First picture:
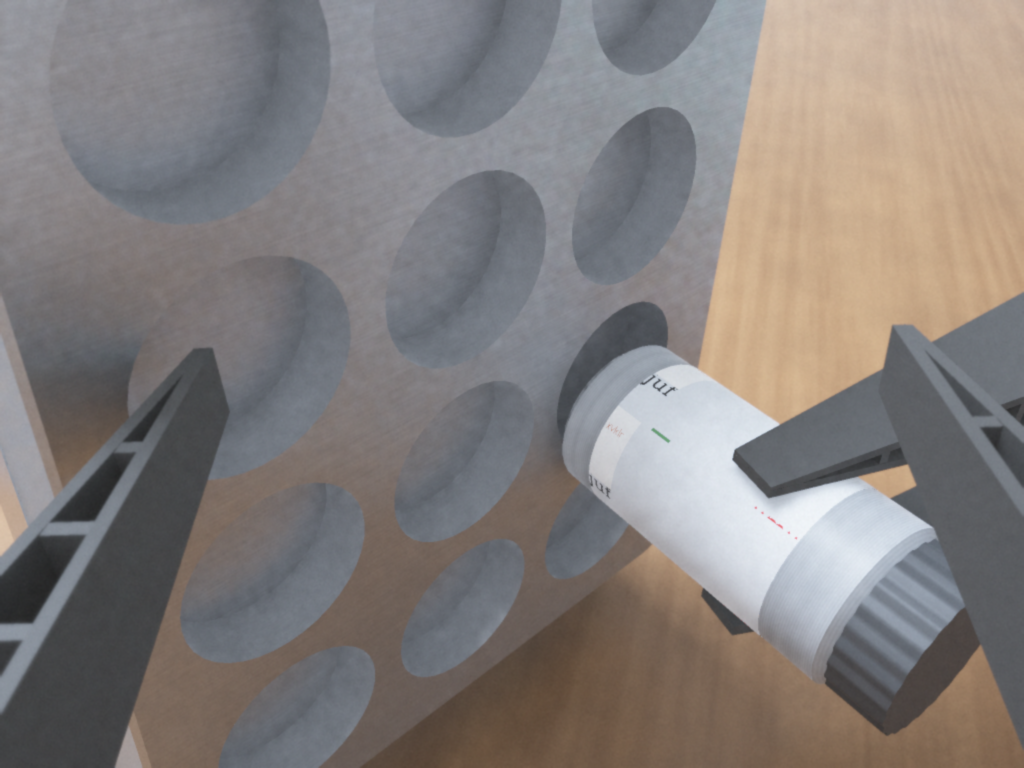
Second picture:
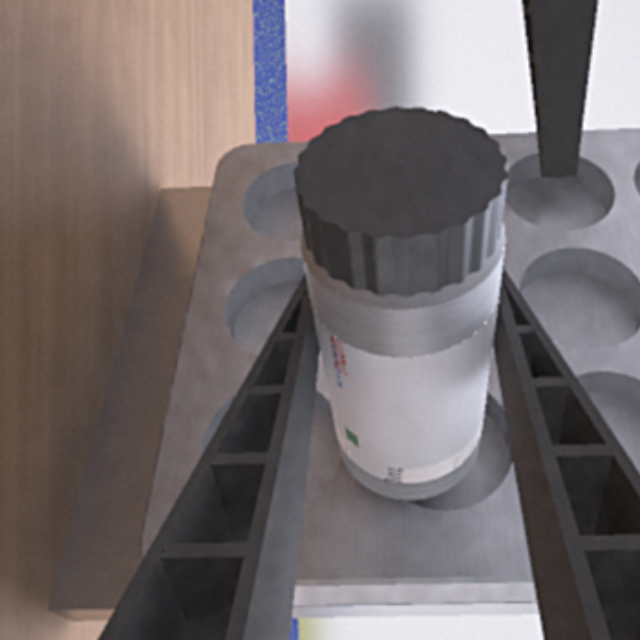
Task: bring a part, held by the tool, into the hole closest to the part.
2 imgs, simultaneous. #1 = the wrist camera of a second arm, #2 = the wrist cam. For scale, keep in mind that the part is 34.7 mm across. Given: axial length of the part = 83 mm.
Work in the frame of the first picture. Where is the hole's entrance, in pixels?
(614, 376)
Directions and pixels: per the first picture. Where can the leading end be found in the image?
(616, 409)
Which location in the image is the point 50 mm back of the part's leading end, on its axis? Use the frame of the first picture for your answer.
(794, 545)
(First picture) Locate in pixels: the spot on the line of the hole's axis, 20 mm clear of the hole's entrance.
(687, 421)
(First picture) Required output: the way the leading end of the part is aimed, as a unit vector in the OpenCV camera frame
[-0.61, -0.49, 0.62]
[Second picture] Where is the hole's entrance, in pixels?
(441, 438)
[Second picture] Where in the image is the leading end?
(408, 436)
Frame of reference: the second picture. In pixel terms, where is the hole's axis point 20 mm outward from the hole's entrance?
(444, 402)
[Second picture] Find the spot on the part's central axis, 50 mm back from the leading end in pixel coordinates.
(404, 304)
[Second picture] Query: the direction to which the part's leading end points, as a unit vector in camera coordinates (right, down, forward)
[0.05, 0.67, 0.74]
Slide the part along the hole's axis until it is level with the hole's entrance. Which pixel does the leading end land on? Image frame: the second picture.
(409, 439)
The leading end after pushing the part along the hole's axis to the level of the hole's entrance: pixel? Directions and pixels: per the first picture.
(611, 406)
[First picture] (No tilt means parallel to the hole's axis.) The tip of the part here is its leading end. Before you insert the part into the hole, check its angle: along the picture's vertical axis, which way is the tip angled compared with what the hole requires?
Up
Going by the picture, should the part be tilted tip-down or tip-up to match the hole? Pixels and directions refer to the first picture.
tip-down
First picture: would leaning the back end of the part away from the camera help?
yes
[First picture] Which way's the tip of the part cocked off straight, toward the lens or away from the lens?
Away
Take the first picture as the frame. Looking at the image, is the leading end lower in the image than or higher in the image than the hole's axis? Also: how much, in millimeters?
lower, 6 mm
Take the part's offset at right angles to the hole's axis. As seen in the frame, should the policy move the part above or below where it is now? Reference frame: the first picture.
Above
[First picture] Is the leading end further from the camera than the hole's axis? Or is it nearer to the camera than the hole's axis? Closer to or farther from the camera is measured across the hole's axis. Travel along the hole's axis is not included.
further
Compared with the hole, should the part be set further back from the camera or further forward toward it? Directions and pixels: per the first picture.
Further forward
